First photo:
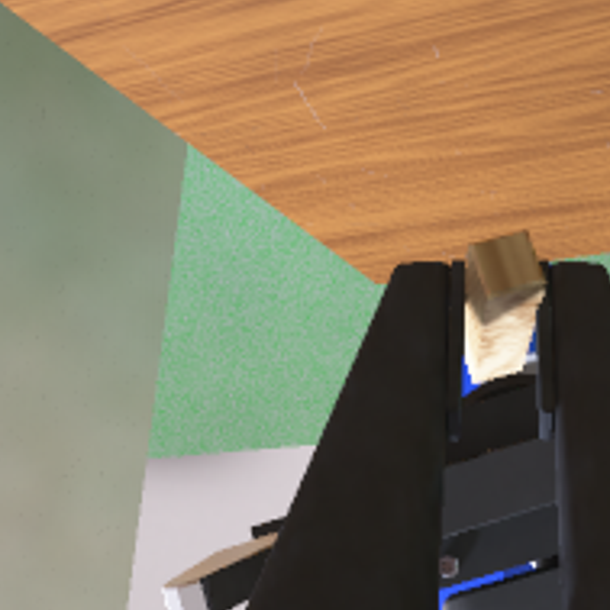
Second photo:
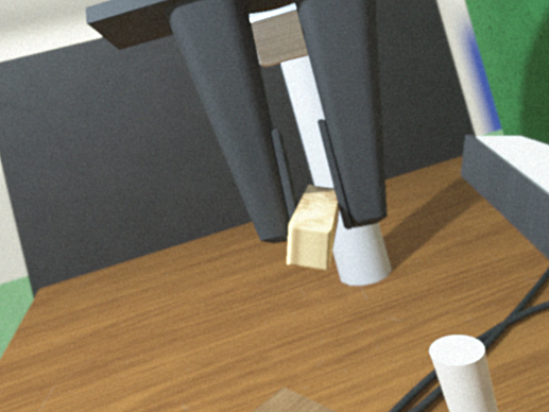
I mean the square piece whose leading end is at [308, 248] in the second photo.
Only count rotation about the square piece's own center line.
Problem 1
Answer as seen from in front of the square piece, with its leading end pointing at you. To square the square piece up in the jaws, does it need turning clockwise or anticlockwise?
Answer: anticlockwise

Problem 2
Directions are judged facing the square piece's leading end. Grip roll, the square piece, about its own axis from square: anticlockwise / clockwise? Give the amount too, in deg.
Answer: 18° clockwise

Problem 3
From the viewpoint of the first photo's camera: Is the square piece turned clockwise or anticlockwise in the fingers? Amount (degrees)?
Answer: 18° anticlockwise

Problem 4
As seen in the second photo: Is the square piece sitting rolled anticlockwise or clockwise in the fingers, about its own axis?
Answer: clockwise
